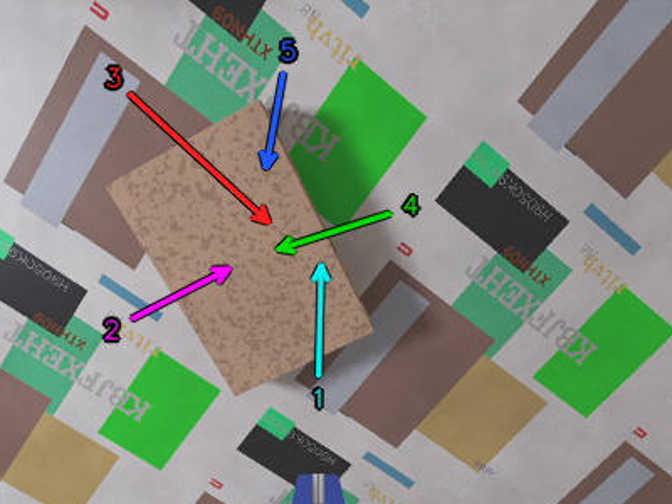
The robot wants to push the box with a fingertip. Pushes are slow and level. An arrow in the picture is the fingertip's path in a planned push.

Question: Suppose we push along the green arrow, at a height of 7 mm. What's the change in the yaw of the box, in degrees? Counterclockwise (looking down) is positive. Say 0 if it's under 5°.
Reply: 0
